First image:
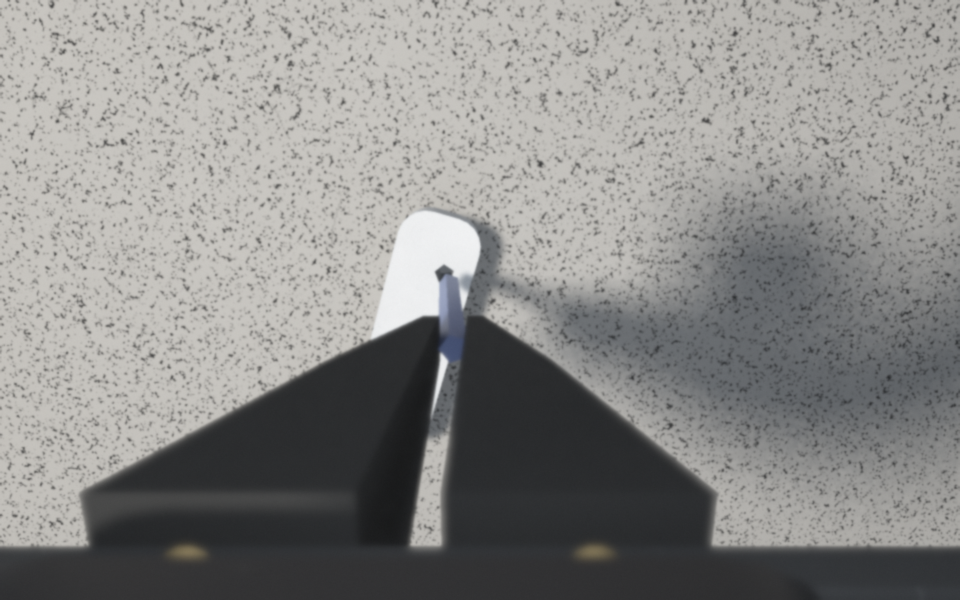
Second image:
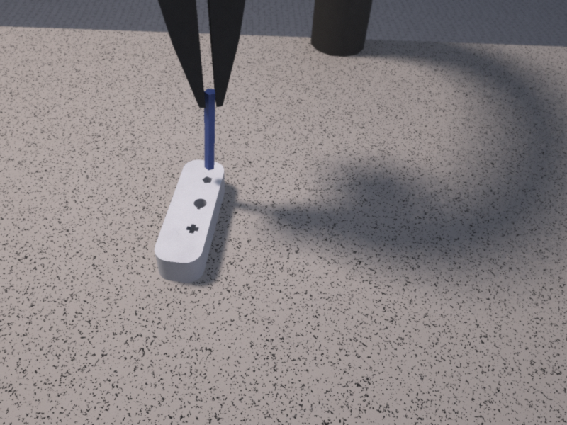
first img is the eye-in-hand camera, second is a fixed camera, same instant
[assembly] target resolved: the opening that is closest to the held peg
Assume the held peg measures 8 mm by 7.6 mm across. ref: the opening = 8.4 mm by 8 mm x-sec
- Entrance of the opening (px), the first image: (444, 274)
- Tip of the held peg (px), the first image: (449, 283)
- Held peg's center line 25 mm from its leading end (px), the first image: (450, 300)
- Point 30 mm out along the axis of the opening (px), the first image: (441, 289)
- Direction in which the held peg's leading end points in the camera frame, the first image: [-0.07, -0.27, 0.96]
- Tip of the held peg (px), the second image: (209, 167)
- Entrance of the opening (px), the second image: (207, 179)
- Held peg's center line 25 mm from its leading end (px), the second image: (209, 143)
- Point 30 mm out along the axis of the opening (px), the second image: (205, 152)
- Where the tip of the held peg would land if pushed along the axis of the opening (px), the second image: (210, 180)
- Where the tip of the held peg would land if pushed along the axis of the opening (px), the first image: (450, 276)
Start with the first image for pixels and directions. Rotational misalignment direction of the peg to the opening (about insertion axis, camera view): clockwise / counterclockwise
counterclockwise
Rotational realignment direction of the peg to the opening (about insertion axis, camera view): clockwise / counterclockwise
clockwise
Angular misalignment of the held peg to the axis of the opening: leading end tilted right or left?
Left
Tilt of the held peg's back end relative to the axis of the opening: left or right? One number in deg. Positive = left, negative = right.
-3
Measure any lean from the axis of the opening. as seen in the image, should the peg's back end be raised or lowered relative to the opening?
it should be raised.
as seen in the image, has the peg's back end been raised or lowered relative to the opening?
it's been lowered.
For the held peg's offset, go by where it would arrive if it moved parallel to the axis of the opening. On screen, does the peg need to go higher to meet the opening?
Yes
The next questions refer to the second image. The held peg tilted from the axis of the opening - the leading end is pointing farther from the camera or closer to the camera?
Farther
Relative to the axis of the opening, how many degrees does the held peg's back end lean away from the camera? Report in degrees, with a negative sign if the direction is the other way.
-2
